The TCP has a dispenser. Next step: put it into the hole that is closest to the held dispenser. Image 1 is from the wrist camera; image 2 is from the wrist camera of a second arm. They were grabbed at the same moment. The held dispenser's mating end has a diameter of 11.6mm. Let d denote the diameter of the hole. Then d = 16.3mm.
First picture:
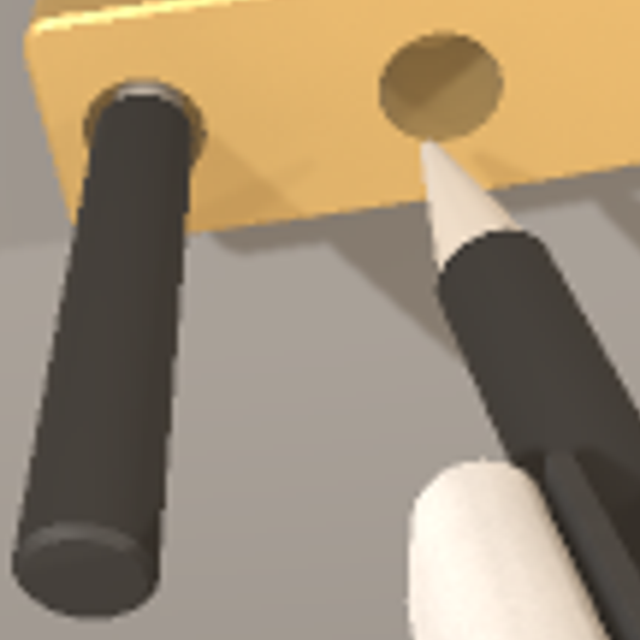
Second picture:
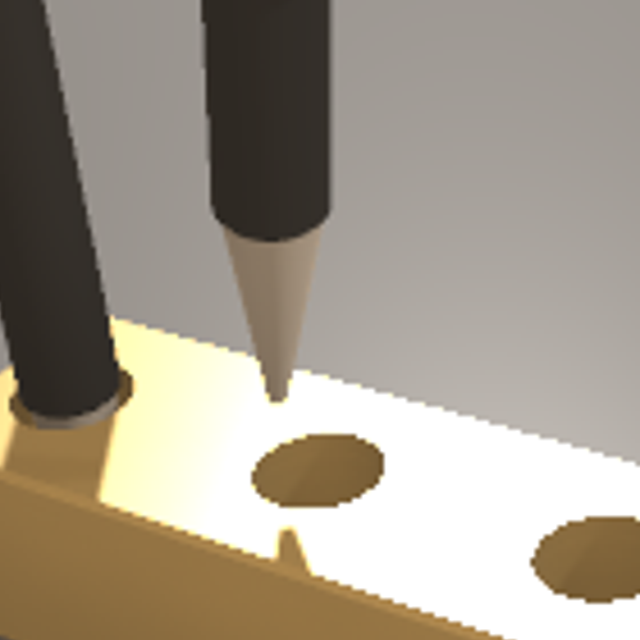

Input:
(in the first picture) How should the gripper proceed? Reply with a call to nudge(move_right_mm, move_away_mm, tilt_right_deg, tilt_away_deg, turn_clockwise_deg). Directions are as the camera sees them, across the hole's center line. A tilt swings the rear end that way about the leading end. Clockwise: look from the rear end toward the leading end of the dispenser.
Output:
nudge(2.9, -1.9, -9, -2, 0)
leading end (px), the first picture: [429, 148]
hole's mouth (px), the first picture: [440, 88]
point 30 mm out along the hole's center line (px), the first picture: [468, 220]
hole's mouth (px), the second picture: [318, 470]
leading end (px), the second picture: [277, 398]
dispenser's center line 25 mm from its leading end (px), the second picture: [272, 221]
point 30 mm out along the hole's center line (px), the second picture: [284, 249]
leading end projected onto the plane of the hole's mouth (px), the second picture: [289, 473]
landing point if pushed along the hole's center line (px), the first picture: [421, 105]
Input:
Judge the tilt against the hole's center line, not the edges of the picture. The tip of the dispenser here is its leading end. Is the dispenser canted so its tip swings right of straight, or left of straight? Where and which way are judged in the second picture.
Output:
Left
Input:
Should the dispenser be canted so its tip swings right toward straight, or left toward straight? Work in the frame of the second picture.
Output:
Right
